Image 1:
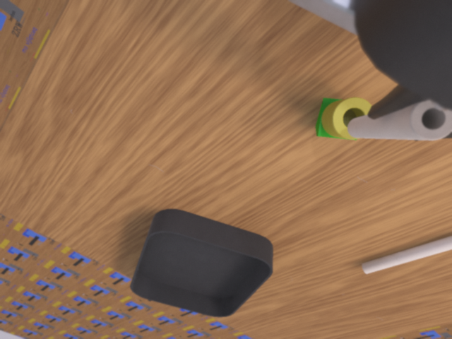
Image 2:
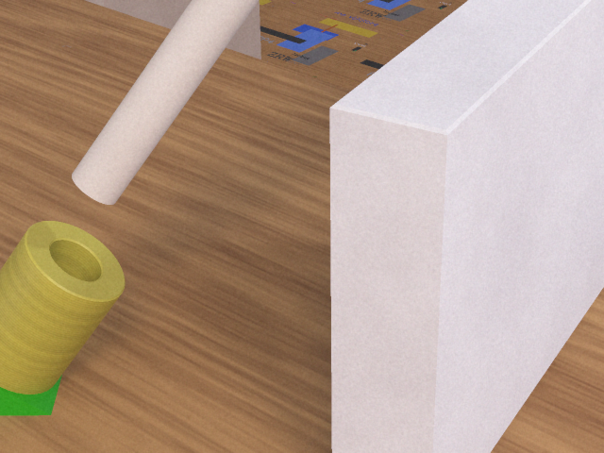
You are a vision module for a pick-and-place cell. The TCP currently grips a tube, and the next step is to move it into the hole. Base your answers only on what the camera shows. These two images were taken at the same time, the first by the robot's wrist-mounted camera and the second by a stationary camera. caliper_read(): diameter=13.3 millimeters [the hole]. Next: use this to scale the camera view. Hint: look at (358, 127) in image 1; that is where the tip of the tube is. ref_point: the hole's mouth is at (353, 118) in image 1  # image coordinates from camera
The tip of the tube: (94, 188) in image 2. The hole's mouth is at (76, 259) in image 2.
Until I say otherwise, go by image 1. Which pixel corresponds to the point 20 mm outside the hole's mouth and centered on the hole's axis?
(364, 118)
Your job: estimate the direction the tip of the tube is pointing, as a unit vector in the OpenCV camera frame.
[0.20, -0.11, 0.97]
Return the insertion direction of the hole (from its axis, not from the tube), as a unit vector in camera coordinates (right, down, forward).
[0.08, -0.15, 0.99]
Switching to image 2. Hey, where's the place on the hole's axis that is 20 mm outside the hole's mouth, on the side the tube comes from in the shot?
(120, 196)
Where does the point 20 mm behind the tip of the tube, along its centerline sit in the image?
(142, 118)
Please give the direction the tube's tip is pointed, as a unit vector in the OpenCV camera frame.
[-0.58, 0.75, 0.31]
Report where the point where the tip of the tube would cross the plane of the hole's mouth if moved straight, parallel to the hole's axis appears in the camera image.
(56, 242)
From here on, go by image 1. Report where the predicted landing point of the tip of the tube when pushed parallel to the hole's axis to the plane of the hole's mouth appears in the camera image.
(349, 127)
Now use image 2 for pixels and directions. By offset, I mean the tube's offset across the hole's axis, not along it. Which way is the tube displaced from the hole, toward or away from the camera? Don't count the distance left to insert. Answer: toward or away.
away
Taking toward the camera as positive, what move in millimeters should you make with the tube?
1.1 mm
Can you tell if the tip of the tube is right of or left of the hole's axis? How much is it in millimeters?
5.9 mm left
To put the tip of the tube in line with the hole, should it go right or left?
right
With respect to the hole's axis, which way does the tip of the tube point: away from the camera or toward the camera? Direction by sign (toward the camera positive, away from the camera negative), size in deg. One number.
7
